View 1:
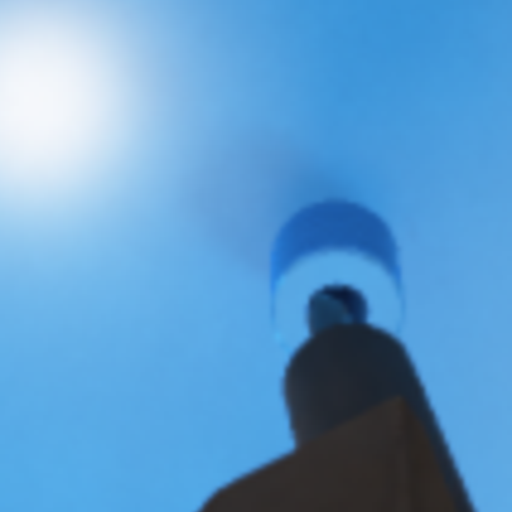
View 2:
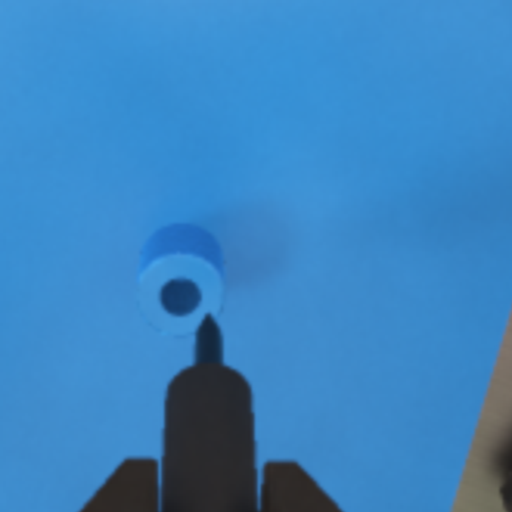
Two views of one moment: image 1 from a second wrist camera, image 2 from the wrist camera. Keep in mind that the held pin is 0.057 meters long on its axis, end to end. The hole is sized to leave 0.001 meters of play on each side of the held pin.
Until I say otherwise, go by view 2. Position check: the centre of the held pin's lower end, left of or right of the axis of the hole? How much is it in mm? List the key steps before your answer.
Leading end at [208, 313], hole at [180, 297]
Gap along the axis ≈ 4.0 mm
Pushed straight in, it lands at [208, 300]
Its miss has a component of 28.2 px right
Scale that way ≈ 7.81 px/mm
Offset = 28.2 / 7.81 = 3.6 mm
So: Right, 3.6 mm
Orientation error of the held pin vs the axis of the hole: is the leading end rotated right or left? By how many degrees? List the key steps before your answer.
Leading end at [208, 313]
30 mm back along its center line: [208, 466]
If it were straight, that would be at [211, 438]
The difference has a component of 1.7 px left
At about 9.83 px/mm, that's 1.7 / 9.83 = 0.2 mm
Its tail end leans asin(0.2 / 30) = 0° that way
So: 0°
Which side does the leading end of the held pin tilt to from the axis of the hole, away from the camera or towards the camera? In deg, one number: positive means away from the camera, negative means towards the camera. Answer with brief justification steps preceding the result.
Leading end at [208, 313]
30 mm back along its center line: [208, 466]
If it were straight, that would be at [211, 438]
The difference has a component of 28.9 px away from the camera
At about 8.3 px/mm, that's 28.9 / 8.3 = 3.5 mm
Its tail end leans asin(3.5 / 30) = 7° that way, so its leading end points towards the camera
So: -7
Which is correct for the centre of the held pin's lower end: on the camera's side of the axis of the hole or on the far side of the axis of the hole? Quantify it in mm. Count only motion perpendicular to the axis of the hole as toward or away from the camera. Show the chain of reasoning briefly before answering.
View 2: leading end at [208, 313], hole at [180, 297]
View 1: leading end at [320, 295], hole at [337, 312]
Let g be the gap along the axis, d the offset away from view 2's camera, and s the offset to the right in view 2
s ≈ 3.6 mm
In view 2 it looks 2.0 mm out along the axis: 0.41 g + 0.91 d - 0.03 s = 2.0
In view 1 it looks -1.4 mm out along the axis: 0.42 g - 0.44 d - 0.79 s = -1.4
Solving: g = 4.0 mm, d = 0.5 mm
So: Far side, 0.5 mm
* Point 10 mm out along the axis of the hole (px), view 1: [340, 364]
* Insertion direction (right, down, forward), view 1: [0.03, -0.46, 0.89]
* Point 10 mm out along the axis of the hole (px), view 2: [179, 331]
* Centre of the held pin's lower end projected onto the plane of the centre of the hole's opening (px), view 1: [320, 276]
